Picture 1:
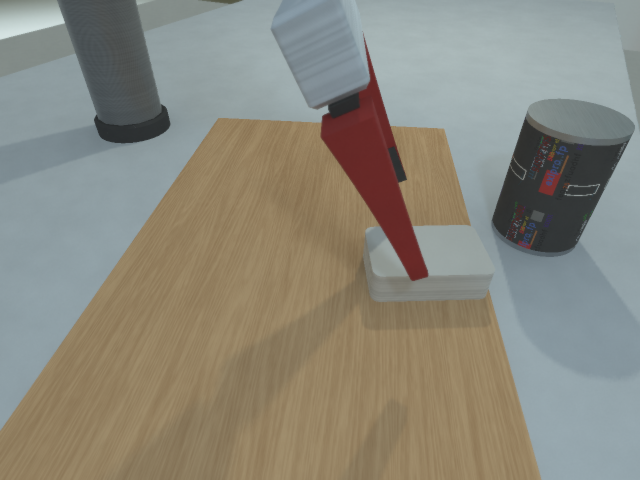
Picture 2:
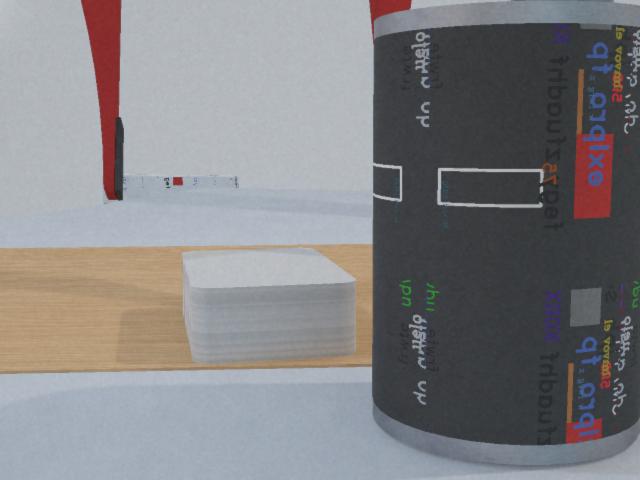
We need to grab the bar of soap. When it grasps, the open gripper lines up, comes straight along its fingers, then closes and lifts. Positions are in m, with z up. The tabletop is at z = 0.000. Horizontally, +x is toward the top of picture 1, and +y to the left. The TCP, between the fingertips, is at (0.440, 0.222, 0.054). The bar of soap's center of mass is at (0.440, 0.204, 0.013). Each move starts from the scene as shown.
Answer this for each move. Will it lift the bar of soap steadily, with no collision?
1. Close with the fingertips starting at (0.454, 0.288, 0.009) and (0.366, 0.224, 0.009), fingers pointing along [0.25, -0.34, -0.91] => No
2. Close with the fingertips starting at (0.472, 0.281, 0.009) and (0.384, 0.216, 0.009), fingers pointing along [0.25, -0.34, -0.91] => No
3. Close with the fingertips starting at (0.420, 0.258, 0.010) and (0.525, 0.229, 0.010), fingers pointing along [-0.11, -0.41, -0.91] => No
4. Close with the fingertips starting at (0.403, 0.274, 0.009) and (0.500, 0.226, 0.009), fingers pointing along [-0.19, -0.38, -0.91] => No
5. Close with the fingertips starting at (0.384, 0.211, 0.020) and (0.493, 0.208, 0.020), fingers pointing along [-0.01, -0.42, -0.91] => Yes
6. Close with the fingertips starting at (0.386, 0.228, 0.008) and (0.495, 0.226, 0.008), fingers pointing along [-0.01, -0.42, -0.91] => Yes
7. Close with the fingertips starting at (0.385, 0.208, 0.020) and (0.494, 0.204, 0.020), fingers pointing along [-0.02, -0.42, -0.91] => Yes
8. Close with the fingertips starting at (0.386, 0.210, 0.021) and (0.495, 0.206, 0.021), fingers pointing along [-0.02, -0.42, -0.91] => Yes
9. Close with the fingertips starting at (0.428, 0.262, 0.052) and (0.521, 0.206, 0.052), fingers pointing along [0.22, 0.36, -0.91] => No
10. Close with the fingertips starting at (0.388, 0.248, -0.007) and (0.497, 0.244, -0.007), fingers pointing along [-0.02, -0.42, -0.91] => No
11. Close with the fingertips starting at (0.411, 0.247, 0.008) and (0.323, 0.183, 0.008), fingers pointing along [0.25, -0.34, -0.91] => No
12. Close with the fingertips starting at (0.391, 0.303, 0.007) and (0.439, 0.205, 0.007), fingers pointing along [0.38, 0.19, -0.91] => No
